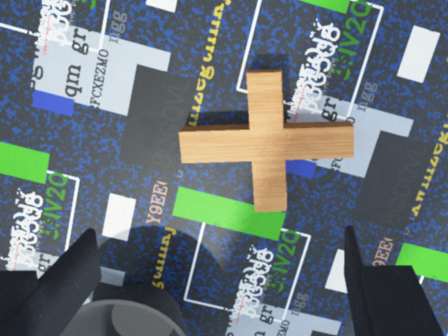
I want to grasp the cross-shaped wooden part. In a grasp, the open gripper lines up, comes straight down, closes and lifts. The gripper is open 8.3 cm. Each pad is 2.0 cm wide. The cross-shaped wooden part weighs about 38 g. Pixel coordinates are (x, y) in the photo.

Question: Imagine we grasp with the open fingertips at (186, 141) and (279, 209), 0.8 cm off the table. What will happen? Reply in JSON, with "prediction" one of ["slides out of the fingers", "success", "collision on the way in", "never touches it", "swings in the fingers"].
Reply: {"prediction": "collision on the way in"}
